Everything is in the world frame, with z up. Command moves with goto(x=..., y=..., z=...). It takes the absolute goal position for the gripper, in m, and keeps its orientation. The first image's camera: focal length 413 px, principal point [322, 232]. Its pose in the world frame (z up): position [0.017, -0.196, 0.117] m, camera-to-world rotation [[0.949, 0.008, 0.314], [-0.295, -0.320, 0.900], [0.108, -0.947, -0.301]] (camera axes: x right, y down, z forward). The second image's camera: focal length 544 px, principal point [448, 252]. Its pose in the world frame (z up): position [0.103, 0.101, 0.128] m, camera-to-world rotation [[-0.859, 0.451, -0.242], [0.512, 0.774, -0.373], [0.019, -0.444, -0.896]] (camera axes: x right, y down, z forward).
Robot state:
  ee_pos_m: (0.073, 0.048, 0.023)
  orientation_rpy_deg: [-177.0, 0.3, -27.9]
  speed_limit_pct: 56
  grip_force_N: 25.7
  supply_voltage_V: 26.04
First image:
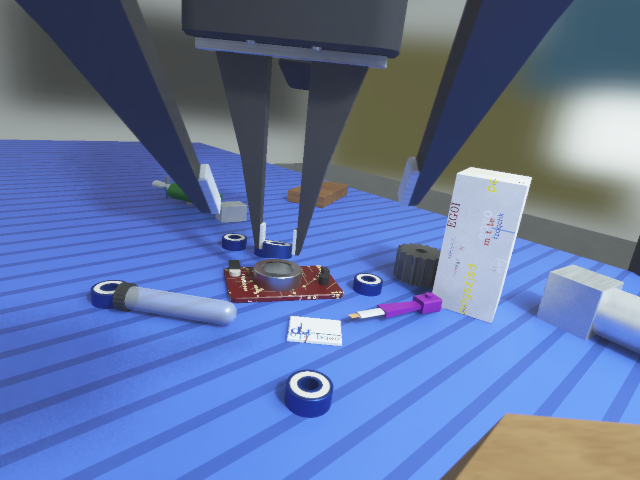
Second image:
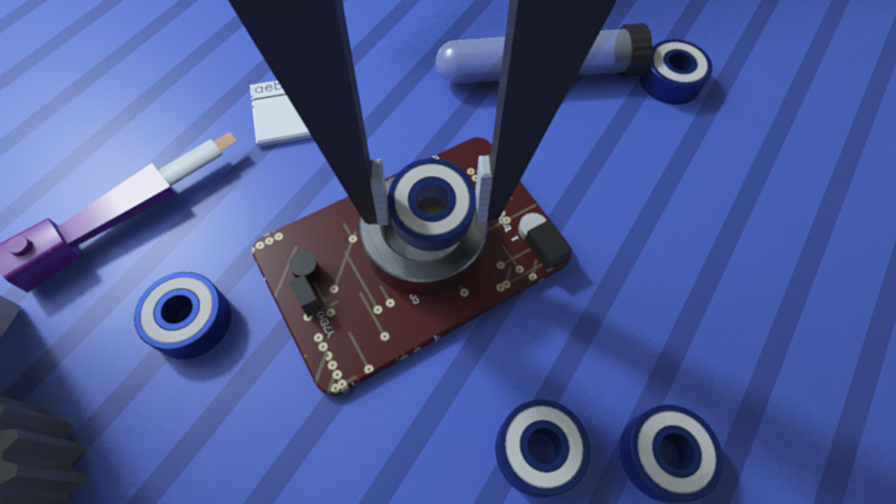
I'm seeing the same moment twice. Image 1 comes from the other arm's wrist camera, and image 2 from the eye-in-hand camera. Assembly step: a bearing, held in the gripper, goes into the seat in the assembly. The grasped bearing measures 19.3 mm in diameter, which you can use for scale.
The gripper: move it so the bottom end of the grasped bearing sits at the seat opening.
goto(x=0.074, y=0.046, z=0.016)
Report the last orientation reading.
[-177.0, 0.3, -27.9]
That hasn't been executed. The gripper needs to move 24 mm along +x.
goto(x=0.097, y=0.048, z=0.023)
